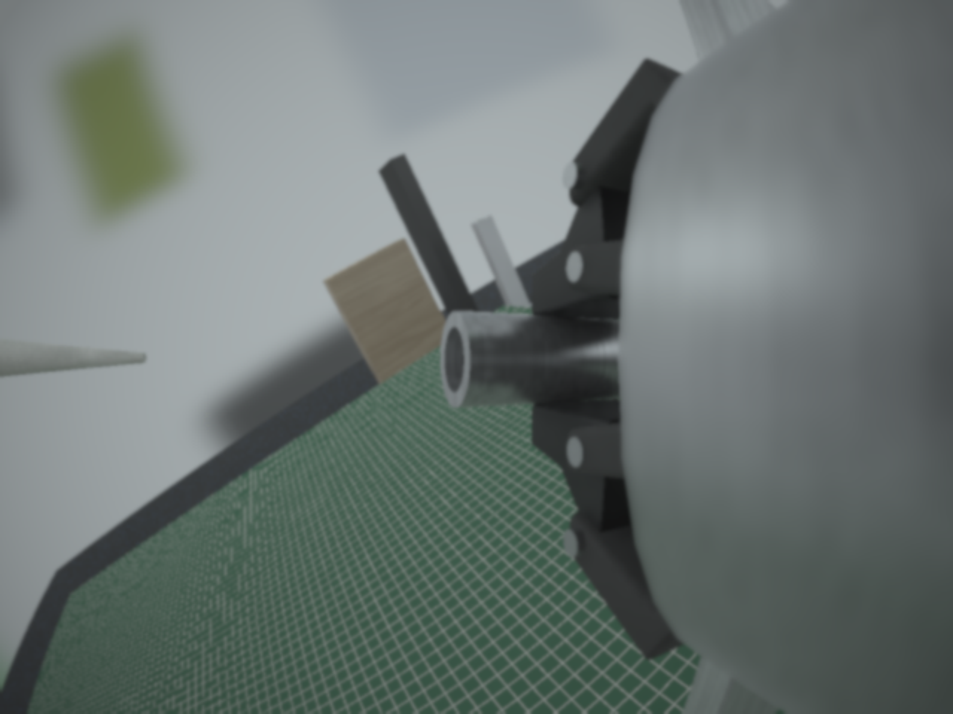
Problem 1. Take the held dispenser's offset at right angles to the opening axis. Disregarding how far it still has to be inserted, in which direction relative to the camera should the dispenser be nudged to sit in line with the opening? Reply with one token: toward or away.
toward

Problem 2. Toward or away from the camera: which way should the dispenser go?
Toward the camera

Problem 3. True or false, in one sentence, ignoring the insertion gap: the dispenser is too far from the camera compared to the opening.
True, it is too far from the camera.
